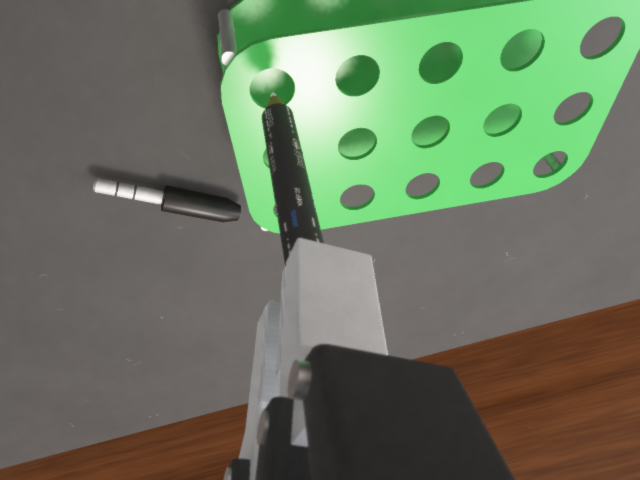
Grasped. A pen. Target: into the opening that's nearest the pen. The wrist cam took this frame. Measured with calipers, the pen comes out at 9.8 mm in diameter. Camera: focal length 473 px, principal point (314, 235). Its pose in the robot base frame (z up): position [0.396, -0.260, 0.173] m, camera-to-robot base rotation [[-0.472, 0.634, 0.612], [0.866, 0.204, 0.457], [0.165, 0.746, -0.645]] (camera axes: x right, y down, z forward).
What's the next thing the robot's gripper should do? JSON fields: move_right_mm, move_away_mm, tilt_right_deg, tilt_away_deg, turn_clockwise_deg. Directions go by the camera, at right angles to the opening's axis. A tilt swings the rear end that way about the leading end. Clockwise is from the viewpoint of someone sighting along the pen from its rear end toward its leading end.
{"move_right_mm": 0.2, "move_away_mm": 1.4, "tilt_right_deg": 0, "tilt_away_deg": 0, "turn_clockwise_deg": 0}
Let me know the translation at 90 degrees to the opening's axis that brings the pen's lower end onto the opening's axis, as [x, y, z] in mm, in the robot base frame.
[1.0, 0.9, 0.0]
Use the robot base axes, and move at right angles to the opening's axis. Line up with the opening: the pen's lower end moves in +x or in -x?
+x
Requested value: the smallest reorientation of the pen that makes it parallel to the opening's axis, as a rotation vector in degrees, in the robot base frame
[0, 0, 0]
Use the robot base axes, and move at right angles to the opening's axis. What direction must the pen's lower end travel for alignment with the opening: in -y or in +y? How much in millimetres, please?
+y, 0.9 mm
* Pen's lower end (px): (272, 93)
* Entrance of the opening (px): (272, 89)
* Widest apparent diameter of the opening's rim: 46 px
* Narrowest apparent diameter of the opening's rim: 41 px
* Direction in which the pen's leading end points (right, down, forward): [-0.17, -0.74, 0.65]
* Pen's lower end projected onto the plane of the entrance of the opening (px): (271, 86)
